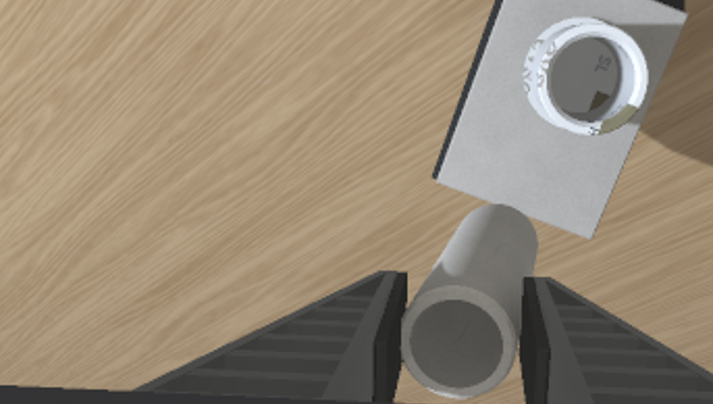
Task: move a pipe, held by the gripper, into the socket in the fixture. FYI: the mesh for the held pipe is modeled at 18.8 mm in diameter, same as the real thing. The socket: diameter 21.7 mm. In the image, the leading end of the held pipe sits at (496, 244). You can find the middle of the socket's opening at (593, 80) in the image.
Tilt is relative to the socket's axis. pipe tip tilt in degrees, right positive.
7.5

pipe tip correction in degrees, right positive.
-7.5

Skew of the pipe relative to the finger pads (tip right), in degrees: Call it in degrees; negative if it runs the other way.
7.5

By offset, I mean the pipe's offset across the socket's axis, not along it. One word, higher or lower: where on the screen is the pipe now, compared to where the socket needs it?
lower

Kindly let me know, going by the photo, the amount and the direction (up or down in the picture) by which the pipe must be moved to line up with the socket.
Up, 34.8 mm
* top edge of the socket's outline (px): (595, 36)
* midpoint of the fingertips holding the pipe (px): (463, 312)
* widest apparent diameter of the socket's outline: 88 px
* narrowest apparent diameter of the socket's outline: 83 px
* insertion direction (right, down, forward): [0.03, -0.25, 0.97]
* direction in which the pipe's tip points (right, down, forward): [0.16, -0.25, 0.95]

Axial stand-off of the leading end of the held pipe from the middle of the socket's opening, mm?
Can't tell exactly when looking along the axis: probably 18 to 40 mm. A look from the side would help.
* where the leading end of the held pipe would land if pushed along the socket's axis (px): (493, 213)
